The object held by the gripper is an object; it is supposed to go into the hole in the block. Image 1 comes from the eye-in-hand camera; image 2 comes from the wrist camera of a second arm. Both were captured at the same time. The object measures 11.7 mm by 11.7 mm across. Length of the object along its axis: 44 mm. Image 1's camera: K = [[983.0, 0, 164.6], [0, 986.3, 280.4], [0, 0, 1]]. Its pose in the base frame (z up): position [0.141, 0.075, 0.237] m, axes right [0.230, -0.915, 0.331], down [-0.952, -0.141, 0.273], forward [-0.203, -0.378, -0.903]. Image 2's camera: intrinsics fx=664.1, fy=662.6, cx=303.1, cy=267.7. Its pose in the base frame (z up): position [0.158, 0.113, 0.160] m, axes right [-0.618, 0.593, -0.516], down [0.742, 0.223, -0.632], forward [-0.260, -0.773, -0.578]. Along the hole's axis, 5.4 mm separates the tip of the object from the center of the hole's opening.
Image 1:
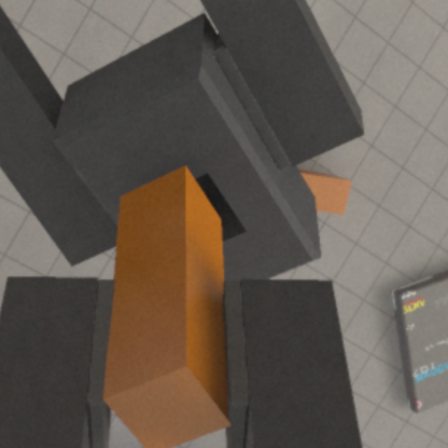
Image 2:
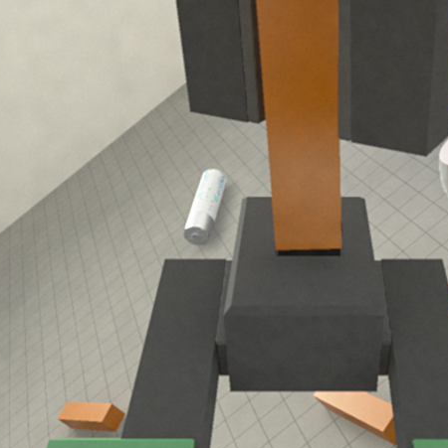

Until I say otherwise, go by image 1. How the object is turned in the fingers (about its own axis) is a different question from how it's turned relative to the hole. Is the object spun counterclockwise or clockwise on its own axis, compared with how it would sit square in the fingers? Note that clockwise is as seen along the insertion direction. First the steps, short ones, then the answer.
Across its tip, its midline runs from (139, 222) to (203, 193)
Square in the fingers, that would run from (134, 207) to (208, 208)
So it's rolled about 30° counterclockwise
Answer: Counterclockwise
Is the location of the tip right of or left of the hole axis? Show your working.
Tip at (171, 208), hole at (192, 218)
Gap along the axis ≈ 5.4 mm
Pushed straight in, it lands at (172, 188)
Its miss has a component of 21.9 px left
Scale that way ≈ 6.06 px/mm
Offset = 21.9 / 6.06 = 3.6 mm
Answer: Left
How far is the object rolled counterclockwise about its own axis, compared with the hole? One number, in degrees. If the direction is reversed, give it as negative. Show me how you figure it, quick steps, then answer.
Across its tip, its midline runs from (139, 222) to (203, 193)
Matched to the hole, that would run from (139, 223) to (203, 192)
So it's rolled about 1° clockwise
Answer: -1
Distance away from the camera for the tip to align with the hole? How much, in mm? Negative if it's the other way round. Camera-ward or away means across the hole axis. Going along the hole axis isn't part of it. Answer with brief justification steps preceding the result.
Image 1: tip at (171, 208), hole at (192, 218)
Image 2: tip at (309, 232), hole at (309, 238)
Let g be the gap along the axis, d the offset away from image 1's camera, and s the offset to the right in image 1
s ≈ -3.6 mm
In image 1 it looks -1.5 mm out along the axis: 0.59 g + 0.81 d + 0.01 s = -1.5
In image 2 it looks 1.1 mm out along the axis: 0.85 g + 0.44 d + 0.29 s = 1.1
Solving: g = 5.6 mm, d = -5.9 mm
Answer: 5.9
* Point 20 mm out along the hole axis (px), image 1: (188, 296)
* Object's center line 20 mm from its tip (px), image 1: (170, 288)
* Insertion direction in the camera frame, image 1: [0.06, -0.64, 0.77]
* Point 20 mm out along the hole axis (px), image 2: (310, 144)
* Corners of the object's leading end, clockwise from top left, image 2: (279, 217), (339, 216), (341, 248), (275, 249)
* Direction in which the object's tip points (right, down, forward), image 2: [0.04, 0.83, 0.55]
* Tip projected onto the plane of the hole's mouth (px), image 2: (308, 256)
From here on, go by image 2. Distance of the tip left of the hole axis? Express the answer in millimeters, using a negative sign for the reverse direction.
0.1
